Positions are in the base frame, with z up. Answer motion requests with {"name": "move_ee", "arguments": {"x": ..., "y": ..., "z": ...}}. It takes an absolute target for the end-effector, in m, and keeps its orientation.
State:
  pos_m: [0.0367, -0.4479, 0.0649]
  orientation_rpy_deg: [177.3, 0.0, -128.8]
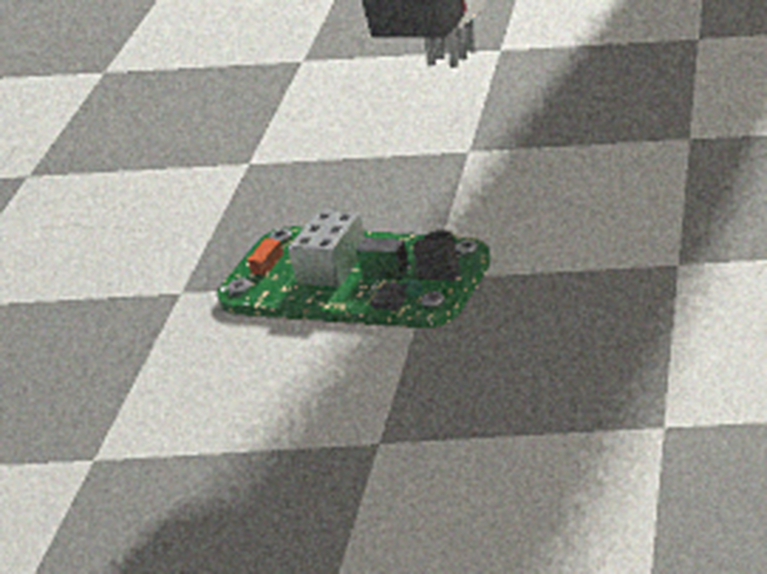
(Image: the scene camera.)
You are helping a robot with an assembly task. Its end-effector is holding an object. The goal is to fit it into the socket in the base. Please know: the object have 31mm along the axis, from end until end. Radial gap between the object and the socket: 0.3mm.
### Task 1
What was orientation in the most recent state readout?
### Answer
[177.3, 0.0, -128.8]

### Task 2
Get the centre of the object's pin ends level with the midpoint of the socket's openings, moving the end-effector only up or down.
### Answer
{"name": "move_ee", "arguments": {"x": 0.0367, "y": -0.4479, "z": 0.0270}}
